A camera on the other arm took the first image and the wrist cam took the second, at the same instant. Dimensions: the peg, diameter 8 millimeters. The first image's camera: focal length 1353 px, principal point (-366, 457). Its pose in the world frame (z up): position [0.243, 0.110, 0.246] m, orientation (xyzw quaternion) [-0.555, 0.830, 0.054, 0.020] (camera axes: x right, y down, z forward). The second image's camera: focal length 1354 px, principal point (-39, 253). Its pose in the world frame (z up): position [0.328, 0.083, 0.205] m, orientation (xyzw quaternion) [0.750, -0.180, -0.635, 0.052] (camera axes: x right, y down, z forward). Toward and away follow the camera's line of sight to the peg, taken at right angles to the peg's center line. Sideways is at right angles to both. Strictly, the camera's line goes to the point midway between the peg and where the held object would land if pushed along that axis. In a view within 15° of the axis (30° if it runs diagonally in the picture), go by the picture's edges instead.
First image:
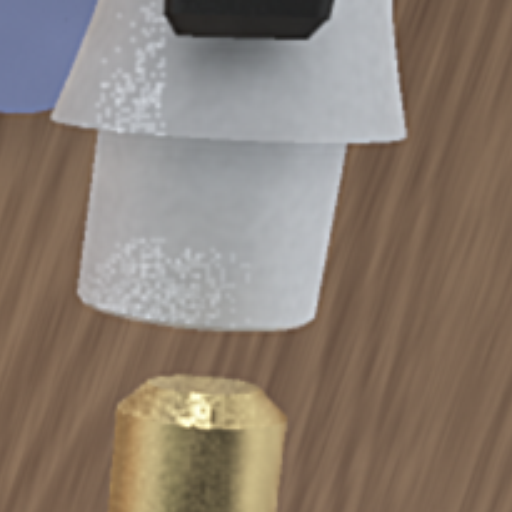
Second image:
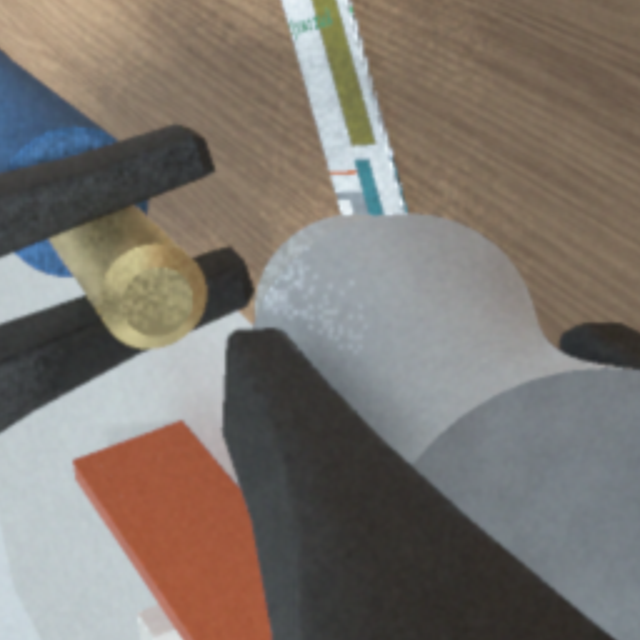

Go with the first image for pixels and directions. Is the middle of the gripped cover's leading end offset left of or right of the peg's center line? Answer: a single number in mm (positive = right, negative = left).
-0.9
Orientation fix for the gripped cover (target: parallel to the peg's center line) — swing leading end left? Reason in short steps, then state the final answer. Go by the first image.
Leading end at (192, 307)
10 mm back along its center line: (219, 133)
If it were straight, that would be at (209, 132)
The difference has a component of 10.5 px right
At about 18.98 px/mm, that's 10.5 / 18.98 = 0.6 mm
Its tail end leans asin(0.6 / 10) = 3° that way, so its leading end points left
So: no
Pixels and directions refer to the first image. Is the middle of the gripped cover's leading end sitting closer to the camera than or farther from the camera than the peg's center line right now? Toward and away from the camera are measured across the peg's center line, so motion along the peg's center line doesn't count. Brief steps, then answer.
The first image: leading end at (192, 307), peg at (202, 384)
The second image: leading end at (345, 301), peg at (157, 302)
Let g be the gap along the axis, d the offset away from the first image's camera, and s the offset to the right in the first image
s ≈ -0.9 mm
In the first image it looks 4.5 mm out along the axis: 0.99 g + 0.17 d = 4.5
In the second image it looks 10.2 mm across the axis (right is positive): 0.73 d - 0.68 s = 10.2
Solving: g = 2.3 mm, d = 13.1 mm
So: farther
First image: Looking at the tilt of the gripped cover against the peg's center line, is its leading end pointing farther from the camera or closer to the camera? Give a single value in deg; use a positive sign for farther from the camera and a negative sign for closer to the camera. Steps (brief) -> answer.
If it were straight, the gripped cover would be seen about 83° from end-on
It's seen about 79° from end-on
Its tail end leans 83 - 79 = 4° closer to the camera, so its leading end points farther from the camera
So: 4
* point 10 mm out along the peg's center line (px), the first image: (223, 182)
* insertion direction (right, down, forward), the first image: [0.00, 0.97, 0.24]
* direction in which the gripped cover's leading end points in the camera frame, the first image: [-0.02, 0.95, 0.32]
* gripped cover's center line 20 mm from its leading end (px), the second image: (446, 413)
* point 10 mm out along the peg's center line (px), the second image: (192, 343)
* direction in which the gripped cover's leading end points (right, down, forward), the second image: [-0.02, -0.29, 0.96]
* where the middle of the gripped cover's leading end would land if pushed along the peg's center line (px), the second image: (333, 292)
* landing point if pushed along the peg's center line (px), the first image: (188, 346)
